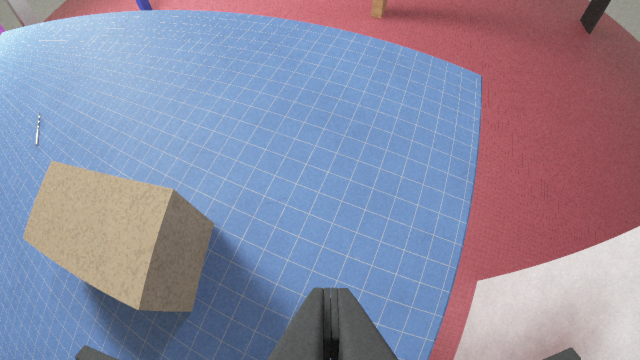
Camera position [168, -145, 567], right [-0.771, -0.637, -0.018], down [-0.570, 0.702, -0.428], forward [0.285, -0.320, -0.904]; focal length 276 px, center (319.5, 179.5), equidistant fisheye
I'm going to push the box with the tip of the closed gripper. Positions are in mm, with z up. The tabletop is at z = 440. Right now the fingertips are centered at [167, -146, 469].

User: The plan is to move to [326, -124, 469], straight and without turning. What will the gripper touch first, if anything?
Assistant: The box

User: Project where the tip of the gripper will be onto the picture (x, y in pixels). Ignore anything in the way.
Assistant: [98, 124]

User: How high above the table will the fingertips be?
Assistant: 29 mm

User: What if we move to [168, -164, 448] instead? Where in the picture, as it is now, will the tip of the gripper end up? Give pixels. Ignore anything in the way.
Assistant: [353, 266]

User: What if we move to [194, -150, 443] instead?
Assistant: [287, 256]

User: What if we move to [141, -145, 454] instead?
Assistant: [376, 340]

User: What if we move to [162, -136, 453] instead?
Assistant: [321, 327]

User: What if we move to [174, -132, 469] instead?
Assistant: [287, 316]

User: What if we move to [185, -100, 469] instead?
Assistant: [205, 356]

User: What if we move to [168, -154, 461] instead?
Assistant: [339, 281]
